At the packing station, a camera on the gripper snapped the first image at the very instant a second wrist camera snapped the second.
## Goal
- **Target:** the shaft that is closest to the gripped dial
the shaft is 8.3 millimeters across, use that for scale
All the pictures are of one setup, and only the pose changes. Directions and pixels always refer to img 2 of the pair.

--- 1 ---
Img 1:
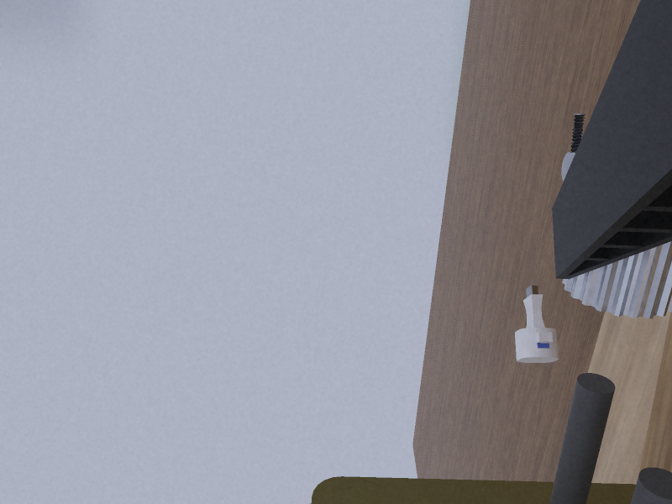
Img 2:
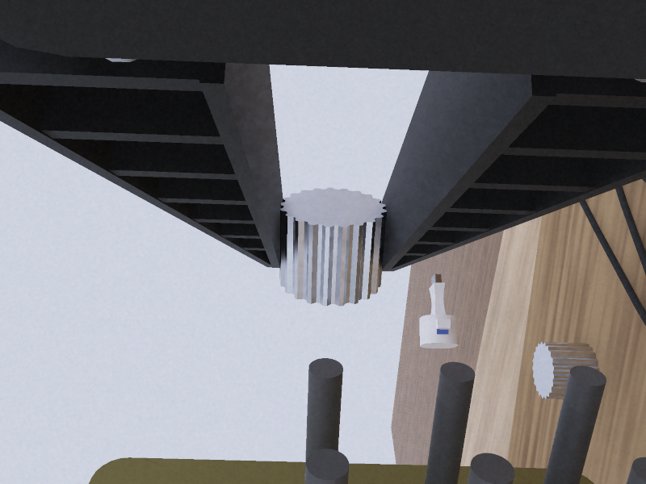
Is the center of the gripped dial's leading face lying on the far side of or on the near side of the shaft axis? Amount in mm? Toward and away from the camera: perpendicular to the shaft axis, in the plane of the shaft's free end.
0.0 mm
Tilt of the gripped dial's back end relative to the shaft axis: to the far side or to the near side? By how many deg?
2° to the near side
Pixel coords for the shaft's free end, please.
(325, 367)
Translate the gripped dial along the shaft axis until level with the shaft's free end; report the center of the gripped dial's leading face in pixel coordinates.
(326, 367)

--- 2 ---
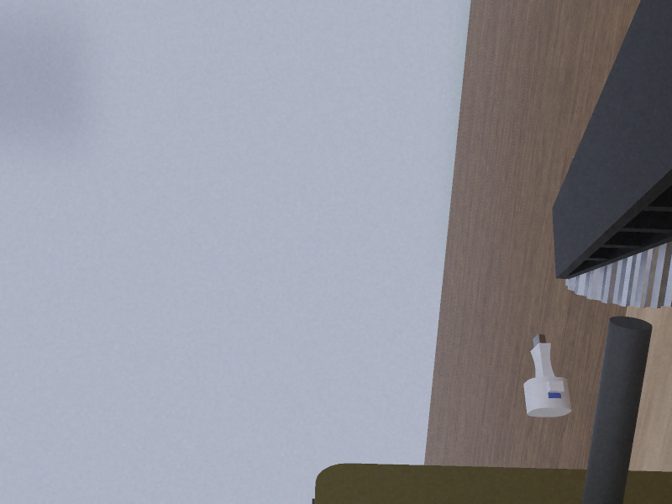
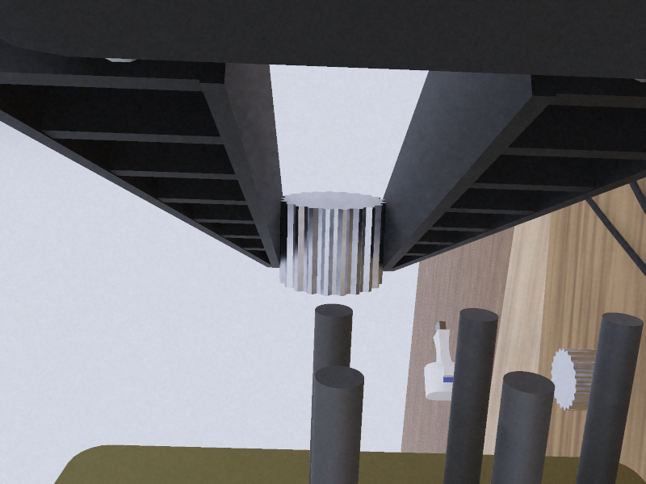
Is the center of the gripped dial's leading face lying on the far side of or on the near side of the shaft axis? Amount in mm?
3.8 mm to the far side
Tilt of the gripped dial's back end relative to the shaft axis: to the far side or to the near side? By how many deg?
0°
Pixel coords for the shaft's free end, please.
(333, 310)
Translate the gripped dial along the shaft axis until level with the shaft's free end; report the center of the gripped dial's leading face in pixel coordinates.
(329, 303)

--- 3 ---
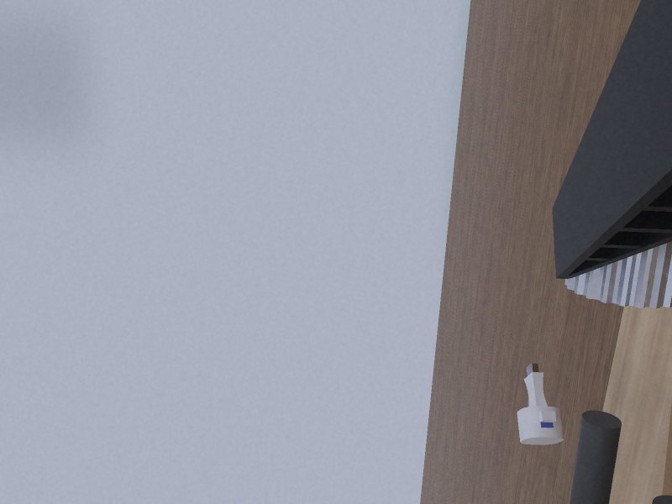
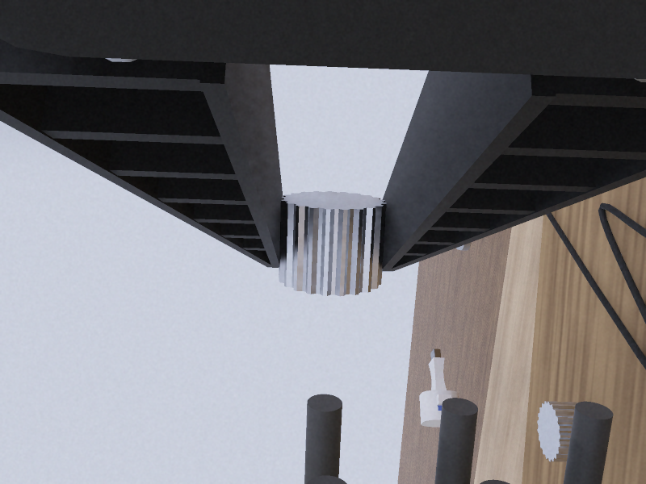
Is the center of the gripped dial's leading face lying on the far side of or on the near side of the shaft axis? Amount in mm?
0.0 mm
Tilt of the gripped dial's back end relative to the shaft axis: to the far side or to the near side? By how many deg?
0°
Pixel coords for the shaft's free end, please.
(324, 402)
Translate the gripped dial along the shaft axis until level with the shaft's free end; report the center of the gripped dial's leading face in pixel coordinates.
(324, 402)

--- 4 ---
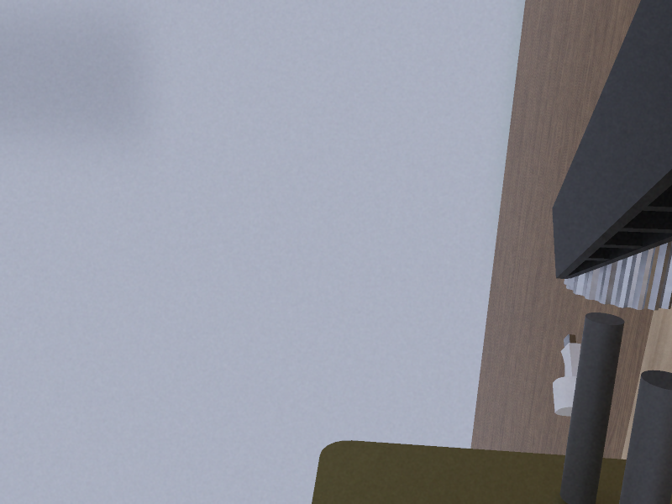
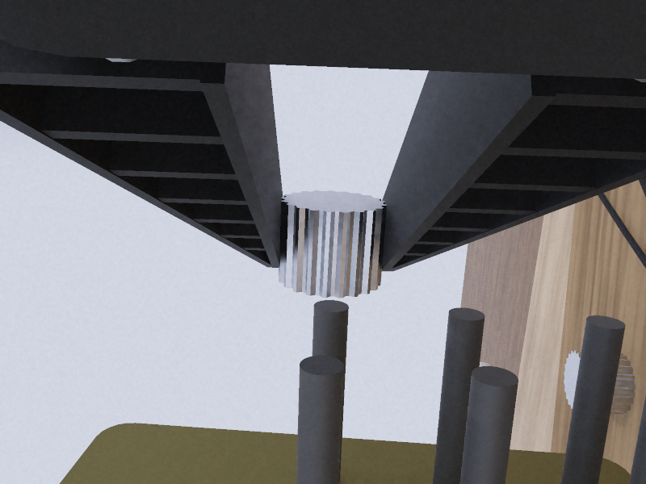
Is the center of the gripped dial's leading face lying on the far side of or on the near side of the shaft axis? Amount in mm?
7.0 mm to the near side
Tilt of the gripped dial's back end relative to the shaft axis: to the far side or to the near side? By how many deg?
1° to the near side
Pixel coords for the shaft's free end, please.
(331, 305)
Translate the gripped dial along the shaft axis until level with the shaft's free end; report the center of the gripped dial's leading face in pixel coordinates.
(327, 316)

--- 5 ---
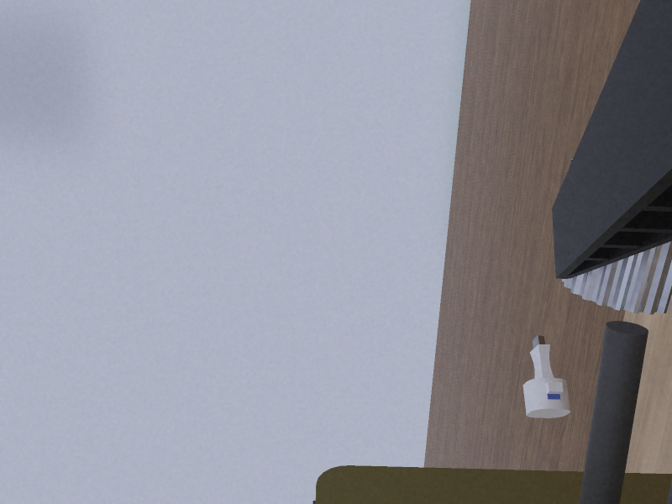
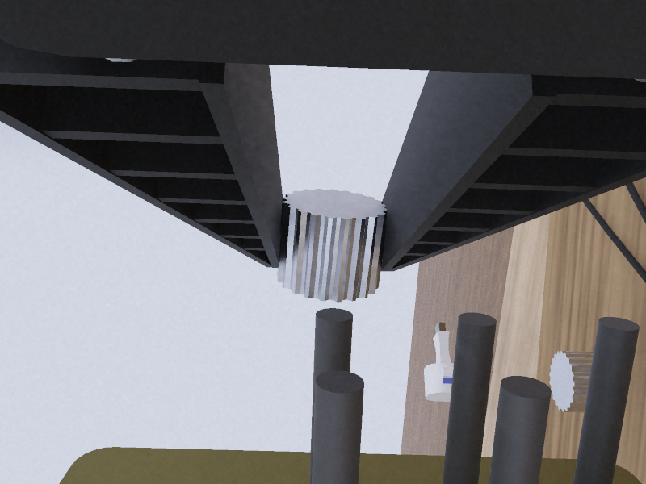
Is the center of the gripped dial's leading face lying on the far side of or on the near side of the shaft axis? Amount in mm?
3.2 mm to the far side
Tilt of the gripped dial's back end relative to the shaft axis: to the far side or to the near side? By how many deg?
5° to the near side
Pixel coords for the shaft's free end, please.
(334, 314)
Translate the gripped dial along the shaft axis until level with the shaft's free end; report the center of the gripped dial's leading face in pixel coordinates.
(326, 309)
